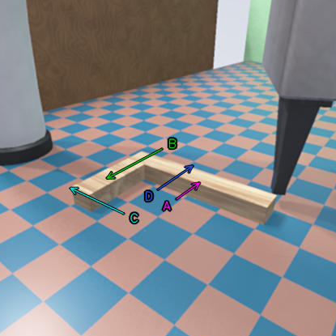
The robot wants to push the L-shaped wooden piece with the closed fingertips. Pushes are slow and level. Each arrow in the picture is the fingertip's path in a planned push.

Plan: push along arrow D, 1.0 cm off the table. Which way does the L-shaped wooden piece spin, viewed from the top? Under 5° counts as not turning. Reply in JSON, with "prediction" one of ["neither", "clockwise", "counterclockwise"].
{"prediction": "neither"}
